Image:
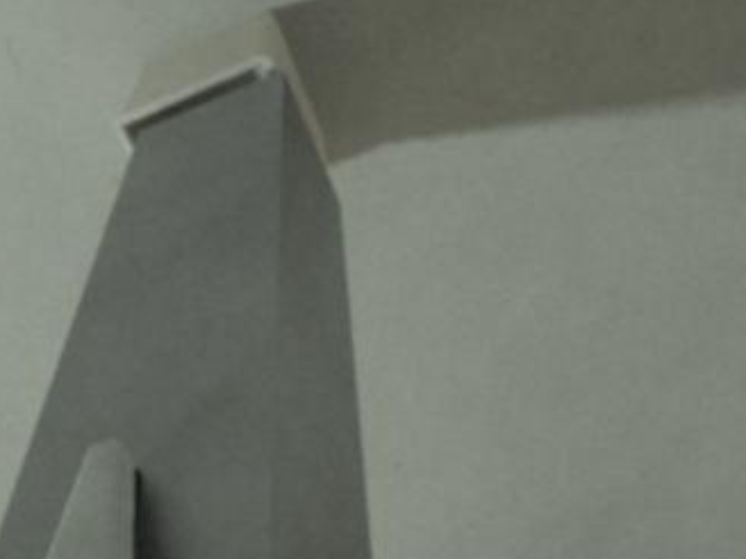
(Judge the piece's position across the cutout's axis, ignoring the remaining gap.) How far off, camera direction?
3.4 mm too close to the camera.

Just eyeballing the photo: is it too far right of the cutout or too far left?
It's too far right.

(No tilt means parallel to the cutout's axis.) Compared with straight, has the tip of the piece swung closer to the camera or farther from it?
closer

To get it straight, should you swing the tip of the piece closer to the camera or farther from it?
farther

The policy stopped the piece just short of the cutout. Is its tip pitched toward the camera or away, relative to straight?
Its tip is pitched toward the camera.
